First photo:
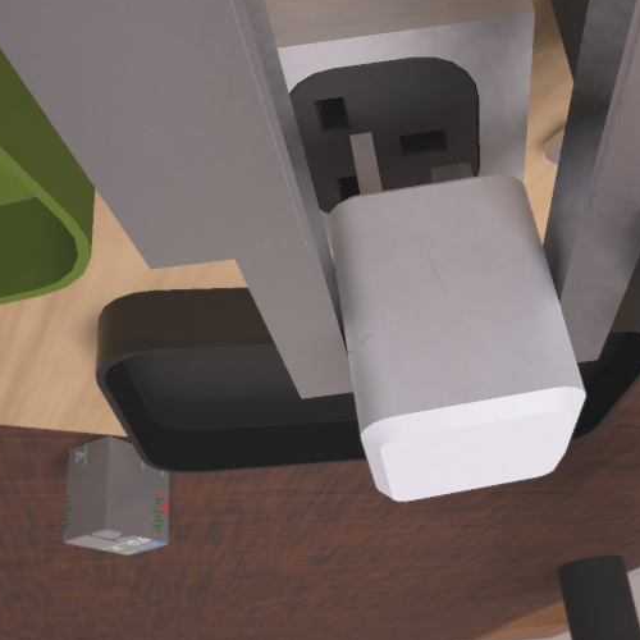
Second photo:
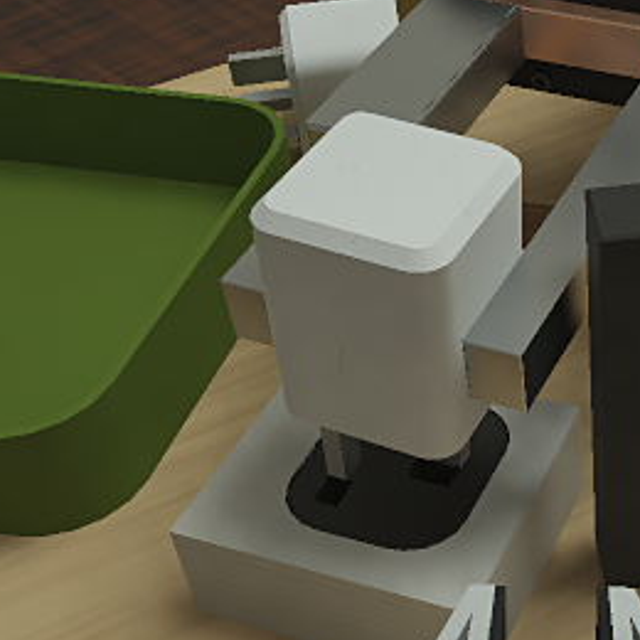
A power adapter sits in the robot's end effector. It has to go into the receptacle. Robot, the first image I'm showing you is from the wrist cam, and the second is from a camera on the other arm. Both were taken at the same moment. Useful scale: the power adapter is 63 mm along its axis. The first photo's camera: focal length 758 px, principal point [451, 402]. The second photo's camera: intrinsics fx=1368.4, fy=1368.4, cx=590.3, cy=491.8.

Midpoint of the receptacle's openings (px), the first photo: [387, 148]
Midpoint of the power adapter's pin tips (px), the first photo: [414, 175]
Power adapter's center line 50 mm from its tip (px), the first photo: [461, 392]
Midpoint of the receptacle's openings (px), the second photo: [399, 463]
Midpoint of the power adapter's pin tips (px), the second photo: [414, 445]
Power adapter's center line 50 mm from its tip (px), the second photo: [394, 240]
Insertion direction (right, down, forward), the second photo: [0.02, 0.70, 0.72]
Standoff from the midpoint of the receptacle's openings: 7.4 mm
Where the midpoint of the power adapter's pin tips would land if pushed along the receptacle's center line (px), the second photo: [418, 471]
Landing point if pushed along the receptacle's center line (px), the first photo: [409, 148]

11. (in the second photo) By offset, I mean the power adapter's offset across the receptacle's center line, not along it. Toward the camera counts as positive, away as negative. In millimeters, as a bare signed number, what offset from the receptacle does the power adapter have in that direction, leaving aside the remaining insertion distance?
3.1

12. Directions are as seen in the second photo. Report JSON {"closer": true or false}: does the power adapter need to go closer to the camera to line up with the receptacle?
{"closer": false}

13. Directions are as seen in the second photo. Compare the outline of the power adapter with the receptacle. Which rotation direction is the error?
Clockwise

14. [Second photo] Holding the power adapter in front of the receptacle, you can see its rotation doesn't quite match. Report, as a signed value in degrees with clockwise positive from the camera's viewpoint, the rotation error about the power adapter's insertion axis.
+2 degrees

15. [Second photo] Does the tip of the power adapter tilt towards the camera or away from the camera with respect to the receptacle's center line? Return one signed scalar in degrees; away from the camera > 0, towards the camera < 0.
+1

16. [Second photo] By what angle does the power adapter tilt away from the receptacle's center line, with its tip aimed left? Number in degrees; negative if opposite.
+2

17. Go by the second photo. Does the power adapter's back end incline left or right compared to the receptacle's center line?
Right

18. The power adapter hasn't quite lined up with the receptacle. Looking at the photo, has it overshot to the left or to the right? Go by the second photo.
It has overshot to the right.

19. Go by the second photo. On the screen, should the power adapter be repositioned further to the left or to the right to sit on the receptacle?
It should be repositioned further to the left.
